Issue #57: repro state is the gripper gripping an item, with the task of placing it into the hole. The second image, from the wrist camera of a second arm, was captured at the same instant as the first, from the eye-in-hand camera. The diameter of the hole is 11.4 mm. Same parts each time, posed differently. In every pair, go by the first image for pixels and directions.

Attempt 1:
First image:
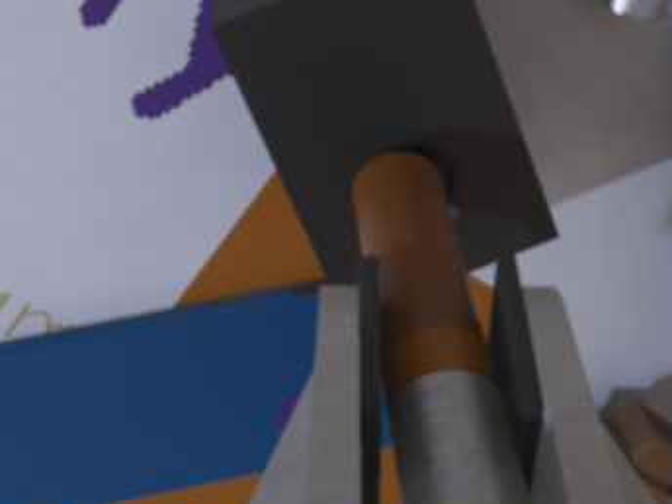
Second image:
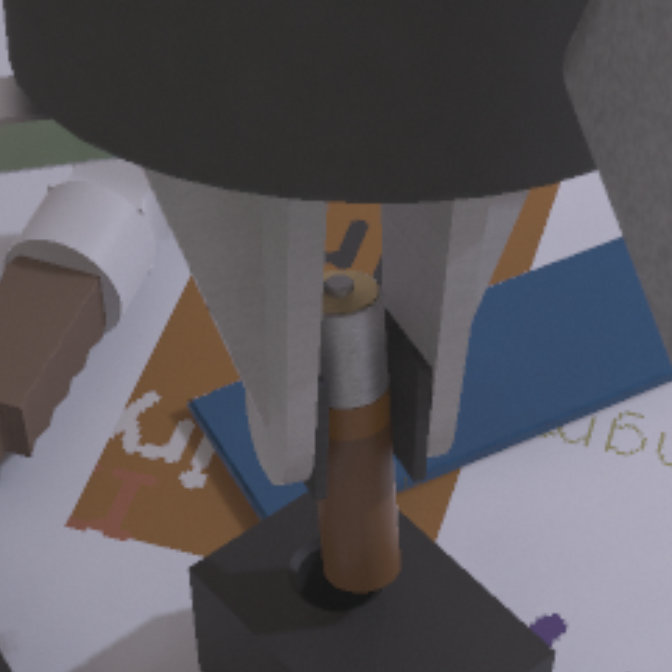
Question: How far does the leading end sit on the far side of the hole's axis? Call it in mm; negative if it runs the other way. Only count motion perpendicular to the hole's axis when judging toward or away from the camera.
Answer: -3.8
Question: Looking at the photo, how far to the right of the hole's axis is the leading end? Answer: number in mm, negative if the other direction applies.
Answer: -1.4
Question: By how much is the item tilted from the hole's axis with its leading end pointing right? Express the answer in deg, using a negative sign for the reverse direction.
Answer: 4
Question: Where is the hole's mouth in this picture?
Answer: (411, 192)

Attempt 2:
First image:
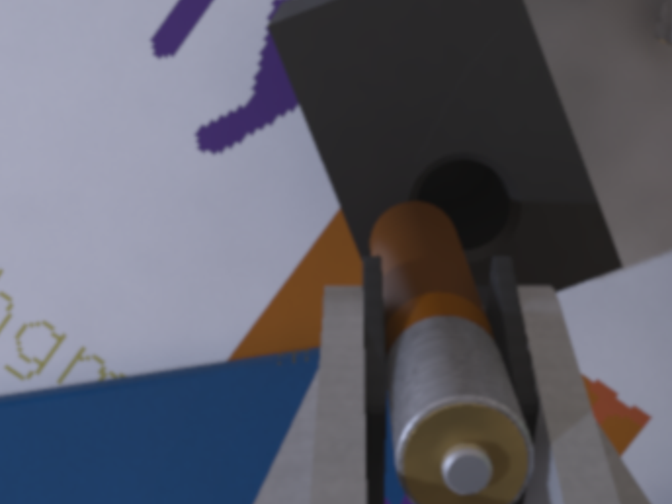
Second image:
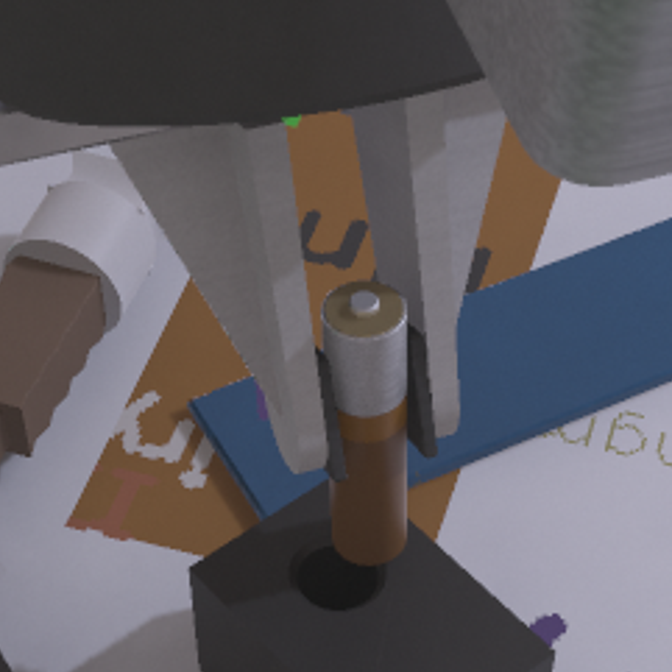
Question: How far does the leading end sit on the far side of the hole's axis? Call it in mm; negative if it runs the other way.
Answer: 2.4
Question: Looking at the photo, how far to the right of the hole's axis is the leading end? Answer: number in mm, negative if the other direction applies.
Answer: -7.0
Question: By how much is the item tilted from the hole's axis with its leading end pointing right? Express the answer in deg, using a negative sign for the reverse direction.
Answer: -1
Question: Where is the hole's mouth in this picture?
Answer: (464, 208)

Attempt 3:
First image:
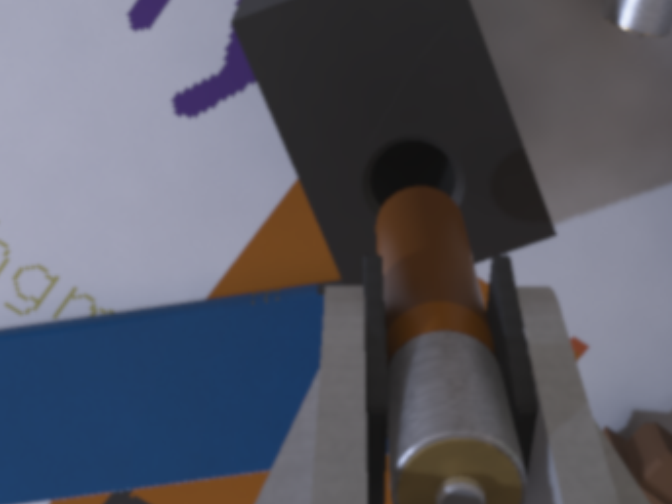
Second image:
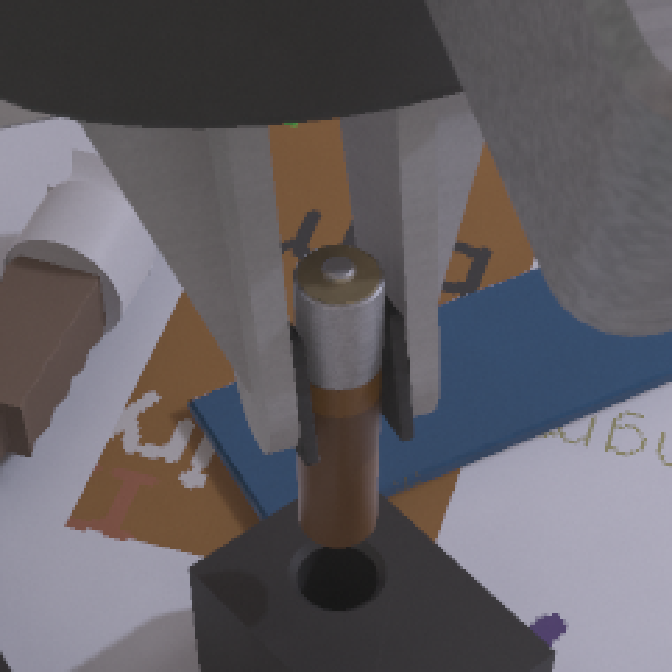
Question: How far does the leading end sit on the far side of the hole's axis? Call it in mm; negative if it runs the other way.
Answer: 0.0
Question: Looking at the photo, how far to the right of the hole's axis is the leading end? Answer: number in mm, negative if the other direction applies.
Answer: 0.0
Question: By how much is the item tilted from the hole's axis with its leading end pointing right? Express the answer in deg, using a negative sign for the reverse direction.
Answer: 0
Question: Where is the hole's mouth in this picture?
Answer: (413, 184)

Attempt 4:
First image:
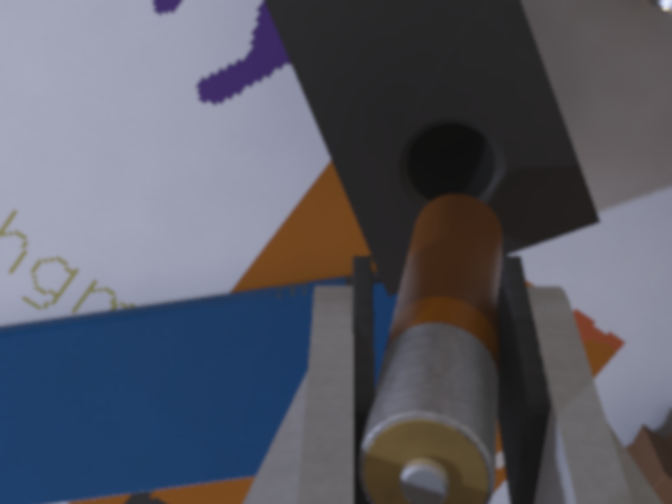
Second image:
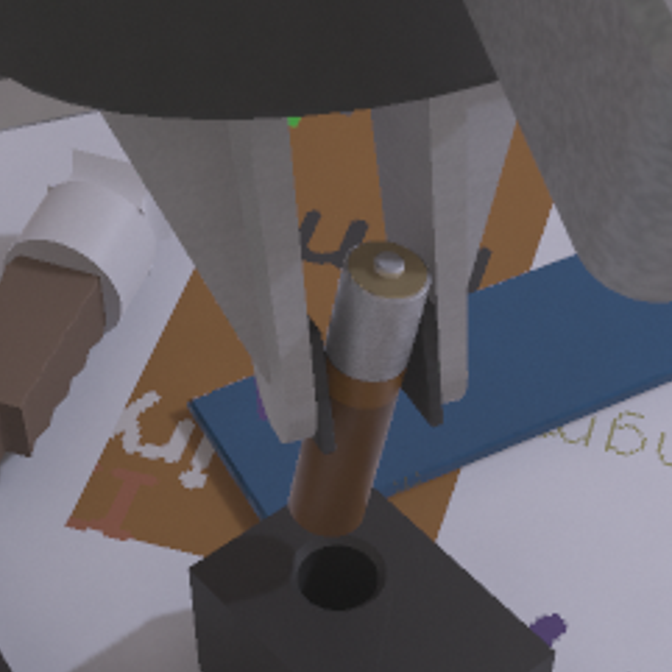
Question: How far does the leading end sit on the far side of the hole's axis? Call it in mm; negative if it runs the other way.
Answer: 4.8
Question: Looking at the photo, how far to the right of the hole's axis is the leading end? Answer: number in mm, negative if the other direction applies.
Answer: -1.2
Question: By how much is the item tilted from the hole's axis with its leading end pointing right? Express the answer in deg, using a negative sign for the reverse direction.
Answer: 9
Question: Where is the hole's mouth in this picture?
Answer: (452, 168)

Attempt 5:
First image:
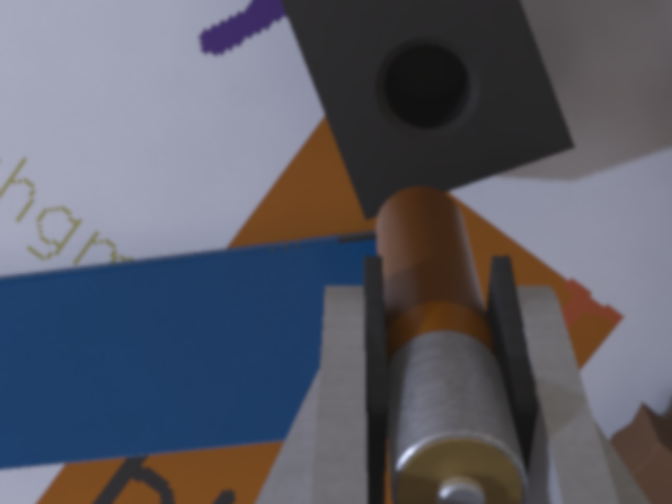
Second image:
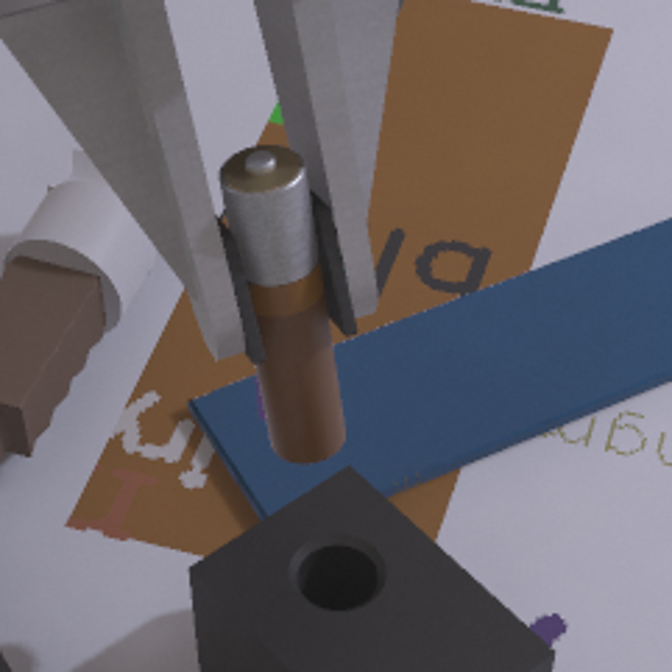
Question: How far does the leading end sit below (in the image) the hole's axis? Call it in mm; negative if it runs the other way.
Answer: 14.5
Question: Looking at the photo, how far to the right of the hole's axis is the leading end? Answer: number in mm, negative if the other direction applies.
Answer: -0.8
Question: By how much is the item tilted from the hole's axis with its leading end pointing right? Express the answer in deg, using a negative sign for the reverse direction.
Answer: -4
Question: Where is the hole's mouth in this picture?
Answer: (427, 88)

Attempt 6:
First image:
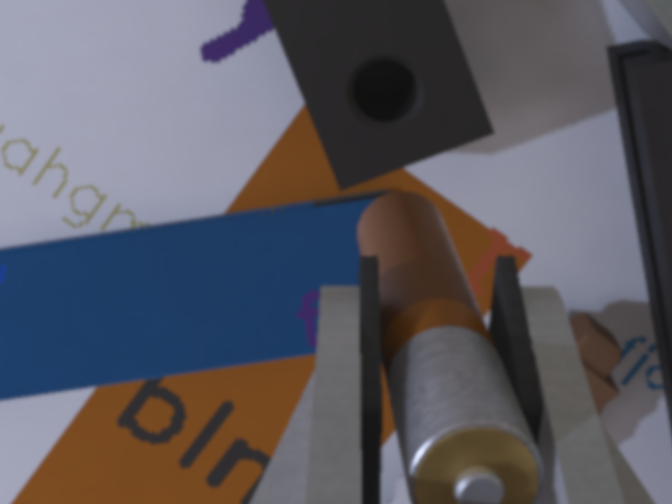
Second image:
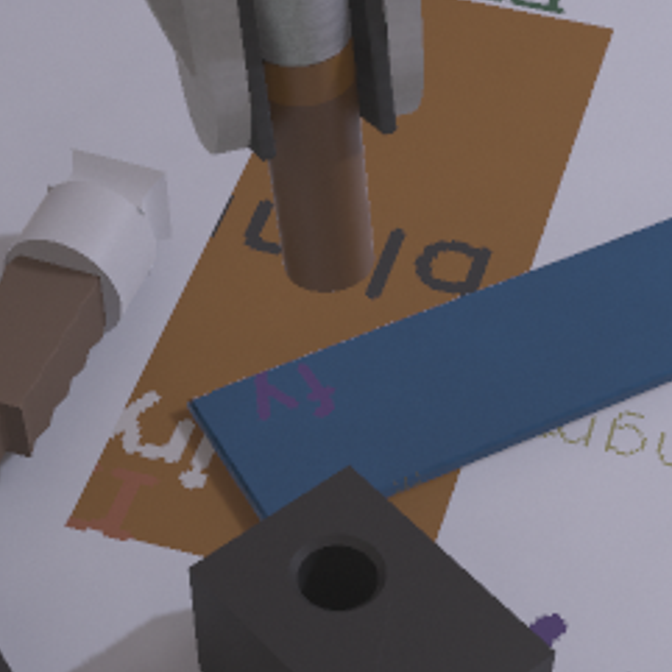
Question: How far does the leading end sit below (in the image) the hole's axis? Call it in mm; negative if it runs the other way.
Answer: 3.6
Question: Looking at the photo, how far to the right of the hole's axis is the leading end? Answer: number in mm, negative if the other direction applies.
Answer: -0.1
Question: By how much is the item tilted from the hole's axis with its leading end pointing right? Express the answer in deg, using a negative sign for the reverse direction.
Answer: -5
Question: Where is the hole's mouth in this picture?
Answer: (385, 92)
